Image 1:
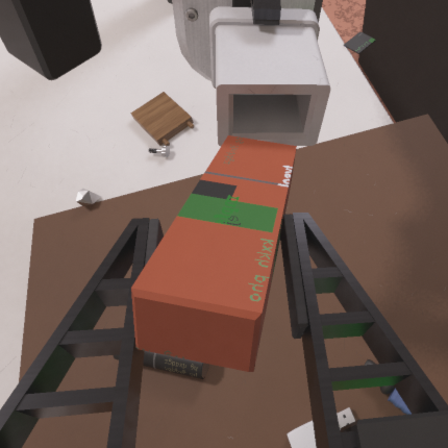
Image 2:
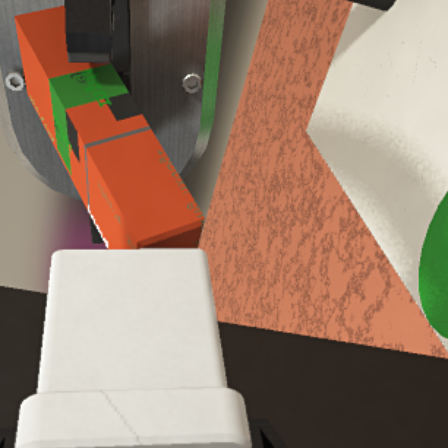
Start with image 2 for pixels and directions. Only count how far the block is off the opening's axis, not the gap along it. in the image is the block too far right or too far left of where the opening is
too far right

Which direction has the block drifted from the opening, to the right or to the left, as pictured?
It has drifted to the right.

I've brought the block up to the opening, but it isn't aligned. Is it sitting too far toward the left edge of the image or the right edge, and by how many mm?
The right edge, 6 mm

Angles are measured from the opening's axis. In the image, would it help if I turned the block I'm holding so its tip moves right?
No

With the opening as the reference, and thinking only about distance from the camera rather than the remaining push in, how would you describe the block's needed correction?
Further from the camera

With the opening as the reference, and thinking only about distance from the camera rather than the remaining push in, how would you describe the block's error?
Closer to the camera than the target

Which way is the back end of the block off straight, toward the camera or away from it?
Toward the camera, by 18°.
